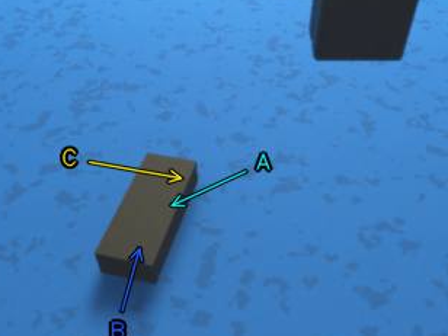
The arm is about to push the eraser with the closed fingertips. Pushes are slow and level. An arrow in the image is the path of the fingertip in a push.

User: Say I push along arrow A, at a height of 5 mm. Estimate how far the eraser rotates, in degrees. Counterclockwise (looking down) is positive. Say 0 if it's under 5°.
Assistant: 13
